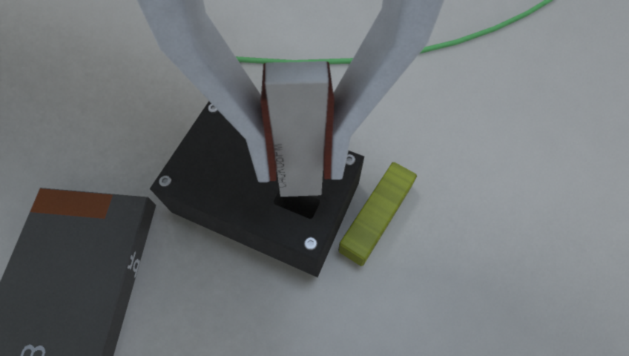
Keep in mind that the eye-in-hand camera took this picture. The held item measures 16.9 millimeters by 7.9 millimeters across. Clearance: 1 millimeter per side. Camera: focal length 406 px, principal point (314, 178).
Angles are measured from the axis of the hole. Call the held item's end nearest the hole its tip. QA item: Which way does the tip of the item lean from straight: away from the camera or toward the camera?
The tip leans 3° toward the camera.

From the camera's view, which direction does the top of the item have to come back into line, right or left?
Left

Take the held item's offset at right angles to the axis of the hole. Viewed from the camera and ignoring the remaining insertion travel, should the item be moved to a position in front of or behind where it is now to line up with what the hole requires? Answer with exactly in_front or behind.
in_front

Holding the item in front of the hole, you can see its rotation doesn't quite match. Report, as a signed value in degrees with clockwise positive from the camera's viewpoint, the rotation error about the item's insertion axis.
-27 degrees

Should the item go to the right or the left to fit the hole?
It should go to the left.

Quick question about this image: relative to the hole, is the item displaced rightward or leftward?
It's displaced rightward.

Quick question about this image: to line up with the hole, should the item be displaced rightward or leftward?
It should be displaced leftward.
